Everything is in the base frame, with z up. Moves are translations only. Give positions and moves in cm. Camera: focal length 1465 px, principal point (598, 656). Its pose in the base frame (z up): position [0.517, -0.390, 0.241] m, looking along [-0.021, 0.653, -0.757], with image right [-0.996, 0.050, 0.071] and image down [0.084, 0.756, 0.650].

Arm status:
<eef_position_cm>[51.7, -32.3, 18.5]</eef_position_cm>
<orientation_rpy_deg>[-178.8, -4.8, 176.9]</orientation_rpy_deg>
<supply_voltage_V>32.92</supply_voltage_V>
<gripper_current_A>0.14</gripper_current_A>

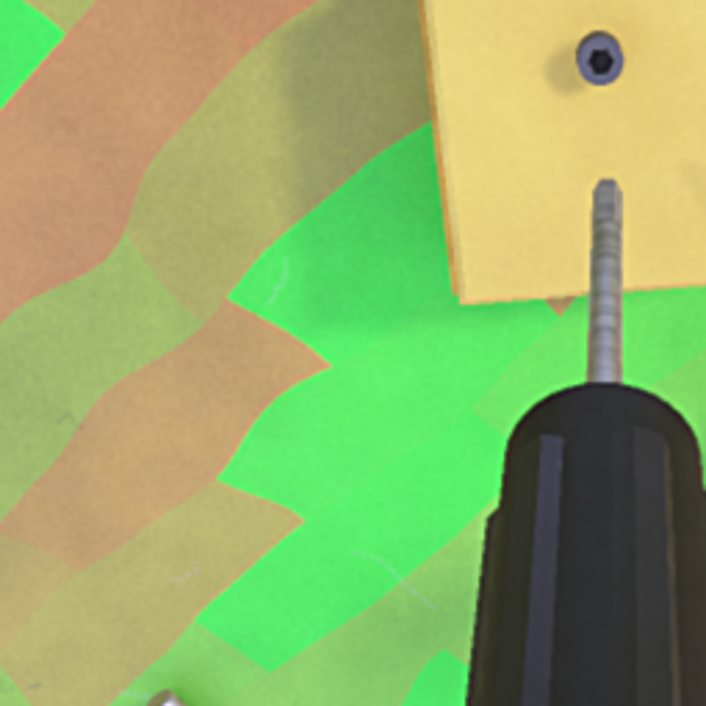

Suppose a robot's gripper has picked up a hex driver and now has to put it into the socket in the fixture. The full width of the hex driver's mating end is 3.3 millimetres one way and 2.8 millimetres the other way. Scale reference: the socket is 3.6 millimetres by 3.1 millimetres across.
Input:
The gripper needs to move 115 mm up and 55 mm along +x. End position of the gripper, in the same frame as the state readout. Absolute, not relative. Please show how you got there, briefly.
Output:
Now at [51.7, -32.3, 18.5]
Move by [5.5, 0.0, 11.5]
x: 51.7 + 5.5 = 57.2
y: -32.3 + 0.0 = -32.3
z: 18.5 + 11.5 = 30.0
Final answer: [57.2, -32.3, 30.0]
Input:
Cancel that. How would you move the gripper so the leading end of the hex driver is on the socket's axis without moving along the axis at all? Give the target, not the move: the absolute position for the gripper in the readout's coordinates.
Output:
[51.5, -32.6, 18.5]
